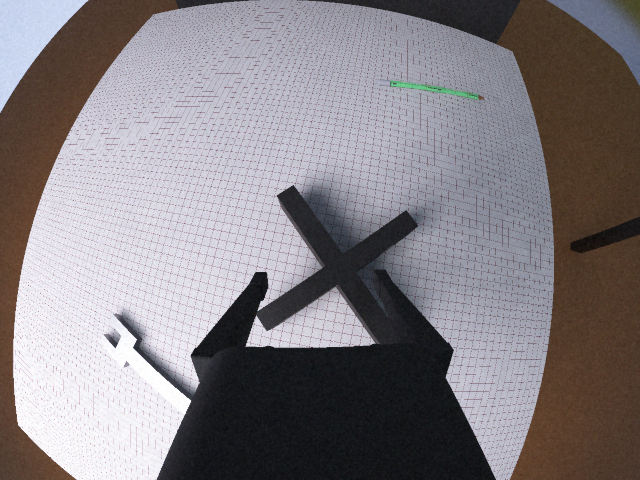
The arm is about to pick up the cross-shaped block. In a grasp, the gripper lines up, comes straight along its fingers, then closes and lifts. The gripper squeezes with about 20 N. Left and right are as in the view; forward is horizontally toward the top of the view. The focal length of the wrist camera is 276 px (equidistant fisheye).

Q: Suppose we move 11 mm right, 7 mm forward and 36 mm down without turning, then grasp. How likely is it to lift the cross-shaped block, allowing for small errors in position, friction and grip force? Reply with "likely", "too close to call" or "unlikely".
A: too close to call

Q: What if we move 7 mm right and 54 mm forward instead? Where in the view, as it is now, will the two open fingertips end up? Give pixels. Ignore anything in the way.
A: (281, 200) and (379, 199)

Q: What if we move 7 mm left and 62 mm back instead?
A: (256, 373) and (362, 372)

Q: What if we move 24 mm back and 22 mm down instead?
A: (273, 316) and (368, 314)

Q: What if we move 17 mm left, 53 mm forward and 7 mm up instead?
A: (245, 199) and (346, 196)

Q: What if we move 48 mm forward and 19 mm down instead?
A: (275, 217) and (365, 215)

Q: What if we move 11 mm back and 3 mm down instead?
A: (268, 296) and (372, 294)

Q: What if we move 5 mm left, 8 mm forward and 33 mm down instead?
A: (270, 274) and (358, 272)
